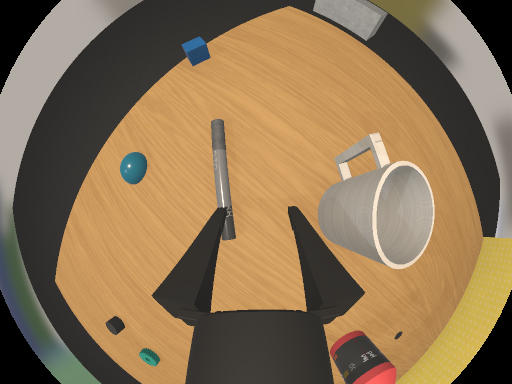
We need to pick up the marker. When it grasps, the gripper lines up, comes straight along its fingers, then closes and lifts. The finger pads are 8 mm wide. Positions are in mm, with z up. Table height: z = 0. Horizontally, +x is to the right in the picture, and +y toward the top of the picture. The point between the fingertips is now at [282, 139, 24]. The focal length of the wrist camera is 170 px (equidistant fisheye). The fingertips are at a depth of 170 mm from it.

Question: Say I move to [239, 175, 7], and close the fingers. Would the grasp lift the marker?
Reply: Yes

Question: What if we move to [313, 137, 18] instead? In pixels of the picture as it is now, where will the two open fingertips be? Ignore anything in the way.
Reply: [257, 212] and [315, 210]
